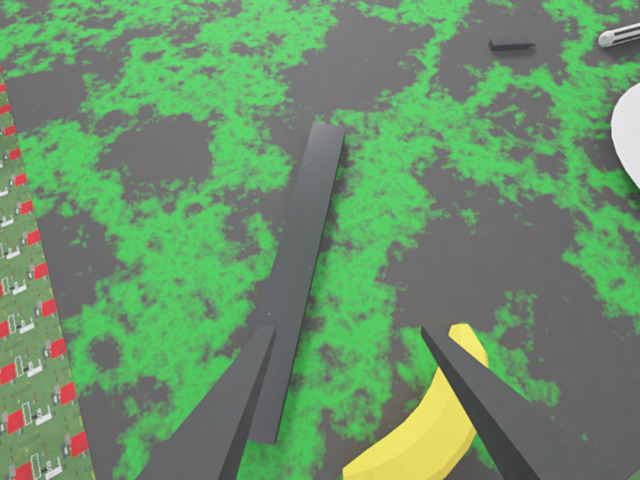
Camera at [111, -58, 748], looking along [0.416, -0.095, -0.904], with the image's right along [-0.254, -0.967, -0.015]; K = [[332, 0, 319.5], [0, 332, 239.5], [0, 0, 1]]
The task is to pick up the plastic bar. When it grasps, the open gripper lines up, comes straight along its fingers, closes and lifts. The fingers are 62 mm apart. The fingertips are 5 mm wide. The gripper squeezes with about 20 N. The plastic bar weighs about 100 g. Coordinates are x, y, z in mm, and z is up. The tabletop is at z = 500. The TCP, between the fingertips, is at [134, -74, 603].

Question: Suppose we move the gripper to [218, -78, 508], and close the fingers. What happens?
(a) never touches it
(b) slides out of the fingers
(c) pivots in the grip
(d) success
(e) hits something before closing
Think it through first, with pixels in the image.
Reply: Open fingertips: [275, 245] and [353, 245]
Their height above the table: 8 mm
Way in: clear.
The fingers overlap it by 8 mm from their tips.
Width at the pads: 32 mm
Once gripped, the pads press on it about 10° from head-on.
Weight: about 100 g
Center of mass: [298, 252]
The pads can hold that.
Answer: d

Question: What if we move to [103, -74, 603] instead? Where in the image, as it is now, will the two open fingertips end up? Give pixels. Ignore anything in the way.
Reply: [291, 406] and [450, 405]

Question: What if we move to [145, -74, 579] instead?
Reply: [277, 316] and [399, 315]
